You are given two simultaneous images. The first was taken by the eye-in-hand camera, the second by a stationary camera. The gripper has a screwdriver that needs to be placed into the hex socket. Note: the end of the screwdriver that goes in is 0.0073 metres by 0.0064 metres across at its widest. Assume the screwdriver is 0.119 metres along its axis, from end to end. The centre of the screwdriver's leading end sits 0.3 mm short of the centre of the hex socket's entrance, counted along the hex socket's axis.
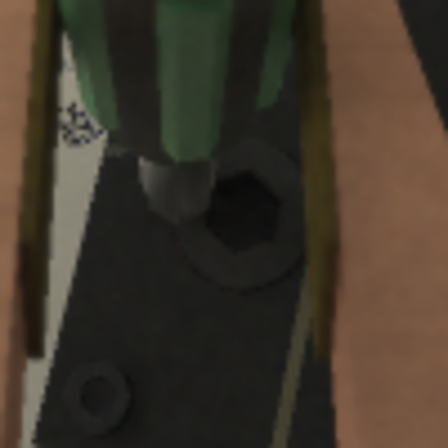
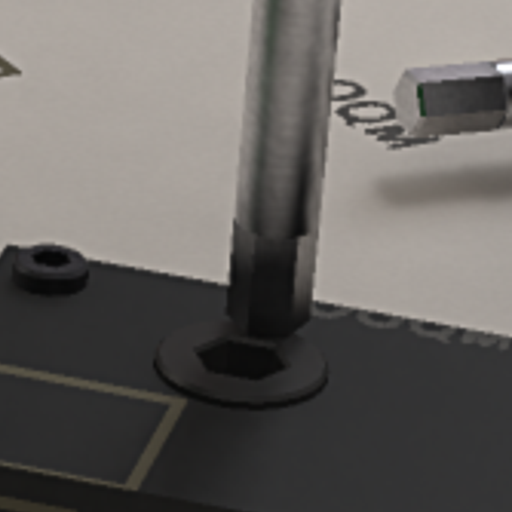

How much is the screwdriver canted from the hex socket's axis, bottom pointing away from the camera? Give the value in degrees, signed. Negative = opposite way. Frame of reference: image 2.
3
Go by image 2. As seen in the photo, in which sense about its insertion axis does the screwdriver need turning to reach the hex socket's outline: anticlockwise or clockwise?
clockwise
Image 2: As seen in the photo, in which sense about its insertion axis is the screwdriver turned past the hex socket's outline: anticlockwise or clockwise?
anticlockwise
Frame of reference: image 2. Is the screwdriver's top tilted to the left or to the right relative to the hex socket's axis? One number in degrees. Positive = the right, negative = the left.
-1
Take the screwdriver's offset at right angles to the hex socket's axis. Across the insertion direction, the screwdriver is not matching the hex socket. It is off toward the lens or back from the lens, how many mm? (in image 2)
Back from the lens, 6.7 mm.
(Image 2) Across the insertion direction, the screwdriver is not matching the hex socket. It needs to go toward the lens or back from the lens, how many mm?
Toward the lens, 6.7 mm.
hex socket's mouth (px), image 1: [243, 211]
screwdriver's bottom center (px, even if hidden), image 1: [178, 188]
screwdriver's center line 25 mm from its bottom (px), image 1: [178, 146]
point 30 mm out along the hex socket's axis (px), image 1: [237, 158]
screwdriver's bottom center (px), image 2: [267, 321]
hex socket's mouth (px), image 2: [242, 357]
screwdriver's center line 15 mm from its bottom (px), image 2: [281, 166]
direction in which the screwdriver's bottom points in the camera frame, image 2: [-0.10, 0.88, 0.46]
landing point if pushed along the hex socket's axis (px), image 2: [267, 324]
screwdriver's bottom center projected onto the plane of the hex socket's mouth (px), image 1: [178, 189]
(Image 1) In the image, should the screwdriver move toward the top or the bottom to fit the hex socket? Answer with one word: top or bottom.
bottom
